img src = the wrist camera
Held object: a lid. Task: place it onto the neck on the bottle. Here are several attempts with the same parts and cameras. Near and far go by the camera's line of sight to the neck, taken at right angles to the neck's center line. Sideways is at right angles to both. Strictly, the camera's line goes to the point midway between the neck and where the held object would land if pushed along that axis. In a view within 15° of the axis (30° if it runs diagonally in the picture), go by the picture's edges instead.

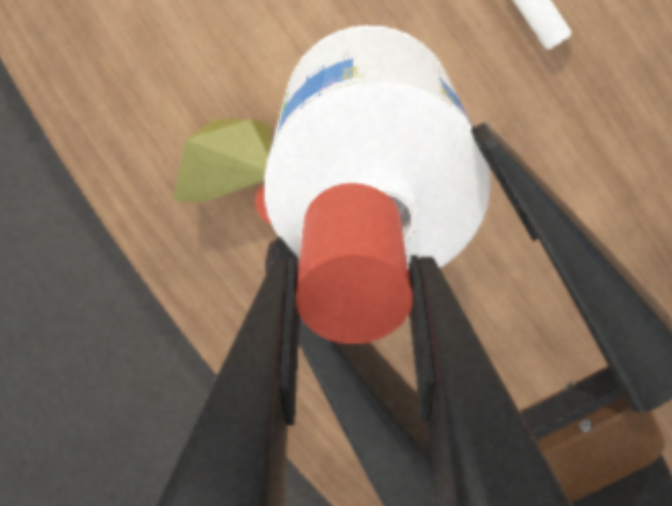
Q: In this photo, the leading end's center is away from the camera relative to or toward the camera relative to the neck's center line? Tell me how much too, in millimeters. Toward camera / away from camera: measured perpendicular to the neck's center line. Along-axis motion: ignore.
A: 2.5 mm toward
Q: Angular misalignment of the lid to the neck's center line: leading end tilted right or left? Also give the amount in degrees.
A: 0 deg

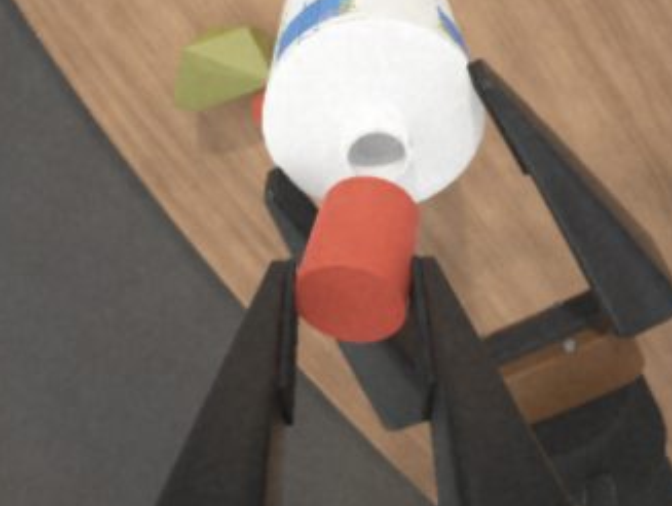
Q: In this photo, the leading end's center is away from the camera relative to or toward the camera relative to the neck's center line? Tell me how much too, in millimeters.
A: 4.9 mm away
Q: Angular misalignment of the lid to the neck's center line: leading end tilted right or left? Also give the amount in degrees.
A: 11 deg right

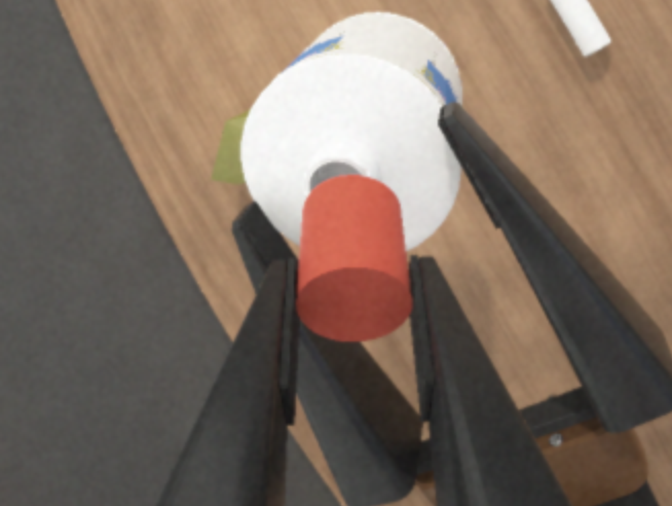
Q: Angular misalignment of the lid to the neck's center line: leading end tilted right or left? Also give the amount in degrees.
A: 14 deg left
